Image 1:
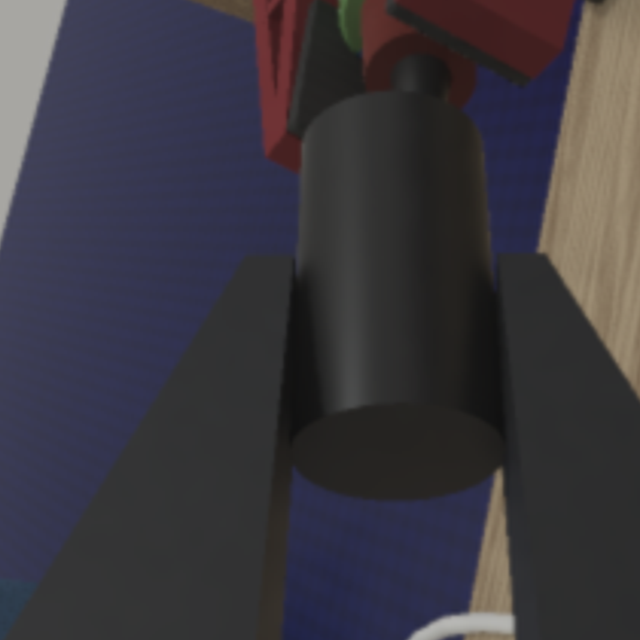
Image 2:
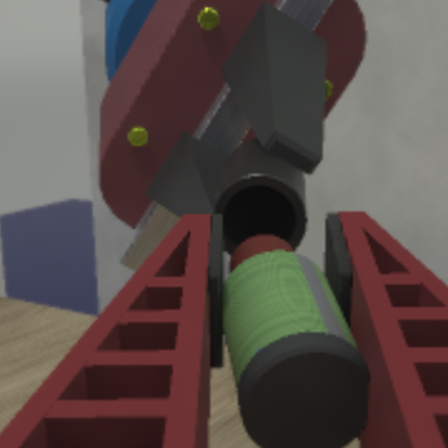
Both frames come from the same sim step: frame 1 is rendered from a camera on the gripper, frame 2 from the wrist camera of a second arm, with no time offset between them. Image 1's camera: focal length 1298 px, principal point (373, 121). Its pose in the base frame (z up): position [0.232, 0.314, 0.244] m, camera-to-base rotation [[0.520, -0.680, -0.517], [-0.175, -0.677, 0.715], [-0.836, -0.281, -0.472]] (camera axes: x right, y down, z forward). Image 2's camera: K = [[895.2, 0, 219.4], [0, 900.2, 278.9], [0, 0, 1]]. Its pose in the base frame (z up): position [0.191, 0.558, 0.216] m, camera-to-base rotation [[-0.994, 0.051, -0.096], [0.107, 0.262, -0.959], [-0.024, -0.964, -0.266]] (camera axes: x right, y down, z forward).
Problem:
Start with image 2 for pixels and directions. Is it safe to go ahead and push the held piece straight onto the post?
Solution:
Not yet. Tilt the held piece's rear end 7.5 deg to the left and 10.2 deg toward the viewer, pivoting on its leading end. Shift the held piece 2 mm to the left and 2 mm away from the viewer. Then push it straight on.
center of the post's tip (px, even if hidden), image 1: (422, 124)
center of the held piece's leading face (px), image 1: (392, 148)
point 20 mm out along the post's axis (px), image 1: (427, 264)
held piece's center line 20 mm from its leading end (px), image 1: (395, 329)
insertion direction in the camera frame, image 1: [0.01, -0.60, 0.80]
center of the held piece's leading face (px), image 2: (259, 221)
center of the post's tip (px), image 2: (256, 246)
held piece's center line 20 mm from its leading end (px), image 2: (262, 192)
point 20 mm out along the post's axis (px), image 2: (241, 202)
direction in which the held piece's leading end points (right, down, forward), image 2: [-0.07, 0.35, -0.93]
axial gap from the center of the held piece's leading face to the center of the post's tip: 4 mm
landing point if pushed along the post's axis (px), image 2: (263, 231)
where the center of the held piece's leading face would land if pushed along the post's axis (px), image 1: (392, 120)
